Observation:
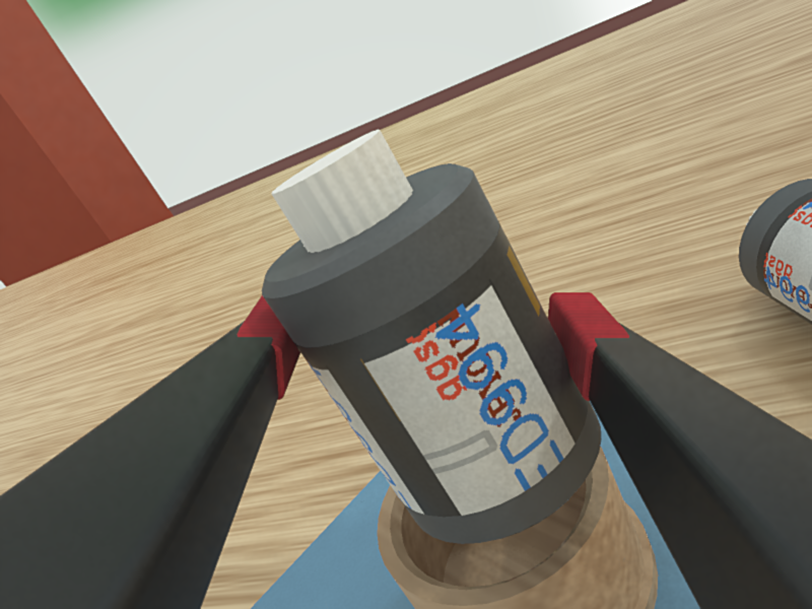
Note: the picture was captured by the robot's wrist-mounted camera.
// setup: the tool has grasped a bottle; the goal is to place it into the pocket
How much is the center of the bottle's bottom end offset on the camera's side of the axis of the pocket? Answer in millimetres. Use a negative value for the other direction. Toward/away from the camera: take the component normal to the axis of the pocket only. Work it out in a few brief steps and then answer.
Lower end at [504, 466], pocket at [486, 491]
Gap along the axis ≈ 10.3 mm
Pushed straight in, it lands at [521, 497]
Its miss has a component of 22.1 px closer to the camera
Scale that way ≈ 3.28 px/mm
Offset = 22.1 / 3.28 = 6.7 mm
=> 6.7
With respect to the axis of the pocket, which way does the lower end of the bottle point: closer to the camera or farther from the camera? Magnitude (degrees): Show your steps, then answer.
If it were straight, the bottle would be seen about 48° from end-on
It's seen about 54° from end-on
Its upper end leans 54 - 48 = 6° farther from the camera, so its lower end points closer to the camera
=> Closer, 6°
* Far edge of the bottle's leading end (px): [479, 422]
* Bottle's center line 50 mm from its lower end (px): [390, 271]
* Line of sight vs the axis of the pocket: 46°
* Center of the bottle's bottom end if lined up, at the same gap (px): [469, 461]
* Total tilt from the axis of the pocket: 7°
